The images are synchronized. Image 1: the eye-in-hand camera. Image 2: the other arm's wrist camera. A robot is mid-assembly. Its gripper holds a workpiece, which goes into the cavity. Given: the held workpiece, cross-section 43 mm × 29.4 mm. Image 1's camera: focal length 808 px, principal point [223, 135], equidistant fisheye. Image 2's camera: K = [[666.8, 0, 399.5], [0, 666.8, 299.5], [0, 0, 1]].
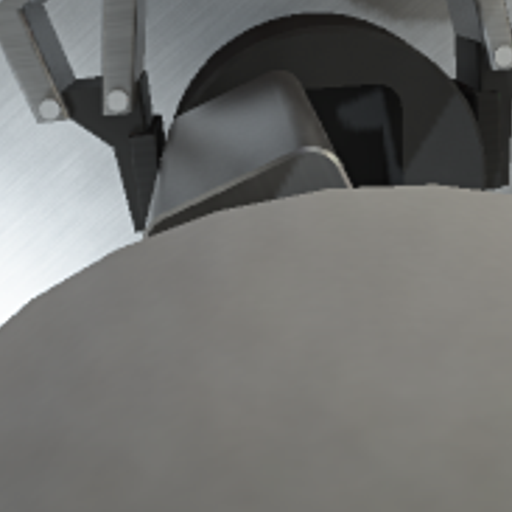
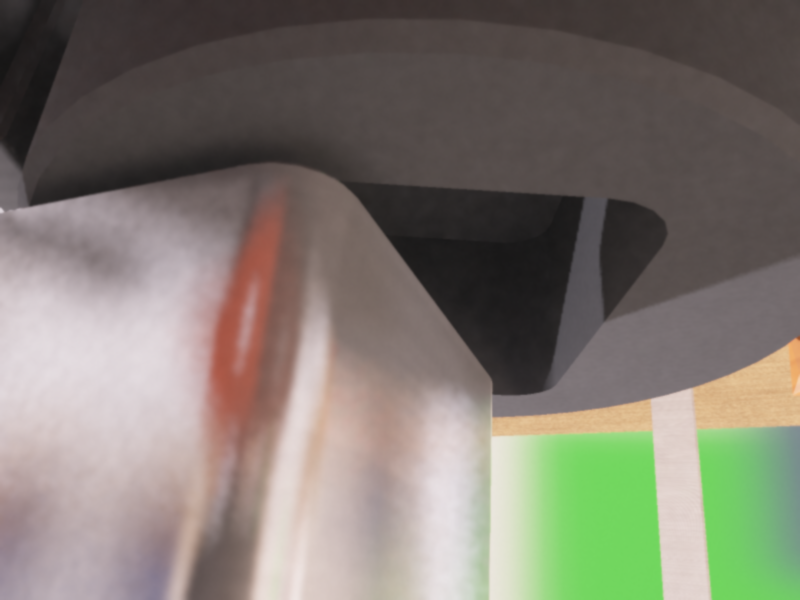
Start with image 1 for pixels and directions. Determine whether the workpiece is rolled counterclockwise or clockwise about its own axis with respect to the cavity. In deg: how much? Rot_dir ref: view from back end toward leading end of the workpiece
Counterclockwise, 22 degrees

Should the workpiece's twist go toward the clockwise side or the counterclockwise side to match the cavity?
clockwise

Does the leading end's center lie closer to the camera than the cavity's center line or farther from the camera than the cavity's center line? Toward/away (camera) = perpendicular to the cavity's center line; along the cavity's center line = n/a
Closer

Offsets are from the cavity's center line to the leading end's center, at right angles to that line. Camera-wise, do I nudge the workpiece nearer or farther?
farther

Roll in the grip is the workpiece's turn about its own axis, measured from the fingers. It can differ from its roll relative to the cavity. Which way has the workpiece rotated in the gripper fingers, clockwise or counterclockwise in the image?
Counterclockwise

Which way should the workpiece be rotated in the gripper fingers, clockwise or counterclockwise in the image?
Clockwise

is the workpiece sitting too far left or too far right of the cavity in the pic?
too far left

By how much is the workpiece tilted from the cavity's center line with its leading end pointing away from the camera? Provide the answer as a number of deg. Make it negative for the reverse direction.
1
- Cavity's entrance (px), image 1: [332, 190]
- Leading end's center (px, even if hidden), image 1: [269, 184]
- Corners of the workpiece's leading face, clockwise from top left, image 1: [163, 126], [287, 64], [370, 238], [252, 292]
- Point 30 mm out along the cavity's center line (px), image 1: [356, 246]
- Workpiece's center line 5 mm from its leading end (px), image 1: [271, 191]
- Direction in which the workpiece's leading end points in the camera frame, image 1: [-0.01, -0.25, 0.97]
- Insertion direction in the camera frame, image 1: [-0.01, -0.27, 0.96]
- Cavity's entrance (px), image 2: [433, 321]
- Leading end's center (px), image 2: [285, 319]
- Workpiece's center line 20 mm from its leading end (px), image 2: [248, 557]
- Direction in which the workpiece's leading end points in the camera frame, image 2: [0.07, -0.90, 0.43]
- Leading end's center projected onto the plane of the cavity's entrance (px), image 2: [289, 297]
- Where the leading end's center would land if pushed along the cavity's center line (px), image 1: [269, 180]

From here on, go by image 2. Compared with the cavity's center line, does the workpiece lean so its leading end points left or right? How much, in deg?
0 degrees
